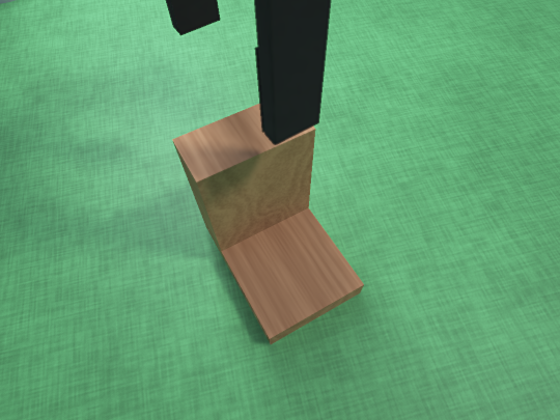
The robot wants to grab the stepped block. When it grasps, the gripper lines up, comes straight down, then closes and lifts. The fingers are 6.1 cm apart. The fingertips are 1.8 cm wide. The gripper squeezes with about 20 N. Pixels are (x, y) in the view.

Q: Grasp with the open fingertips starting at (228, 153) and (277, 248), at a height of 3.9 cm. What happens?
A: It's held firmly, and lifts cleanly.
